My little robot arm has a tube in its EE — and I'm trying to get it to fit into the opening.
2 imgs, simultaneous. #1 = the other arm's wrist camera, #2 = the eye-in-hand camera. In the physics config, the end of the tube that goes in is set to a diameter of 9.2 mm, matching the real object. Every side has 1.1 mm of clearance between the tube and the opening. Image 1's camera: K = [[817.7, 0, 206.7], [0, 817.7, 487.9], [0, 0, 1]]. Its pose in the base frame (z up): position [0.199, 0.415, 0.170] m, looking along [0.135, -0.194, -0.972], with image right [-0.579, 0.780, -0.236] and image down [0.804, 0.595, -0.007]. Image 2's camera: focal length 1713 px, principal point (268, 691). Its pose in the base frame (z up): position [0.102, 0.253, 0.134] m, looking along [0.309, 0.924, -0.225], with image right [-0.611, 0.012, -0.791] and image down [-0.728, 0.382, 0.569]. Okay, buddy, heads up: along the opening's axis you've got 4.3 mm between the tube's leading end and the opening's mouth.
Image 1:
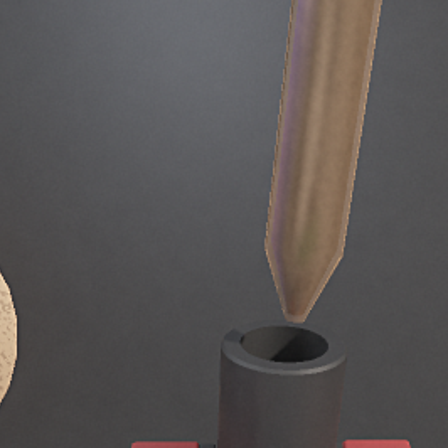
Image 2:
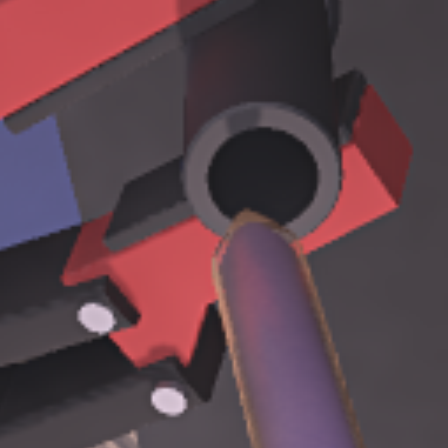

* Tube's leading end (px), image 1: (294, 319)
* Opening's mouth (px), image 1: (284, 343)
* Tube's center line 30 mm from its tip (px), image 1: (331, 40)
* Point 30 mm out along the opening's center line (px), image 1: (304, 83)
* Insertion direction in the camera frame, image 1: [-0.02, 0.83, 0.56]
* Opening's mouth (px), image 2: (262, 179)
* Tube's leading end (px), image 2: (246, 220)
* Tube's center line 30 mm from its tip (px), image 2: (294, 396)
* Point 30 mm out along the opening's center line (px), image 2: (269, 354)
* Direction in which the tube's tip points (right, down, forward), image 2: [-0.15, -0.70, 0.70]
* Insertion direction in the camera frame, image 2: [-0.02, -0.72, 0.69]
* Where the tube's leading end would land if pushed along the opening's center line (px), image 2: (245, 197)
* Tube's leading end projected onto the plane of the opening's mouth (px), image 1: (291, 352)
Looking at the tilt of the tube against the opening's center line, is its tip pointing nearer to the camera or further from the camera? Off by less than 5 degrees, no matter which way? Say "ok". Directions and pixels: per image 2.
ok
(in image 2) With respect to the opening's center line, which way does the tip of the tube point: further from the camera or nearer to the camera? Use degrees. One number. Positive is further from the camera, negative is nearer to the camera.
+1
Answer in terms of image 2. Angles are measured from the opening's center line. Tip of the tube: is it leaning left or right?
Left.
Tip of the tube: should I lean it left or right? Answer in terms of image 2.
Right.
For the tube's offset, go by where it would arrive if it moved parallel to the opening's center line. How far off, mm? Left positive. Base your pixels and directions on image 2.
1.8 mm
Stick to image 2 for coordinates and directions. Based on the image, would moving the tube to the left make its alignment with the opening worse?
Yes
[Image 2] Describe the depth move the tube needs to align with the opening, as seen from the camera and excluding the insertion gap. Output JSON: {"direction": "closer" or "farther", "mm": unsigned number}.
{"direction": "closer", "mm": 2.0}
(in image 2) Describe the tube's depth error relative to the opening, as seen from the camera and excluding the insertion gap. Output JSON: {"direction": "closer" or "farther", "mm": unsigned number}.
{"direction": "farther", "mm": 2.0}
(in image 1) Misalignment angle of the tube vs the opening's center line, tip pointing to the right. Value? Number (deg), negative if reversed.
-3
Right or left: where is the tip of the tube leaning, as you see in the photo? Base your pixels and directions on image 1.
left
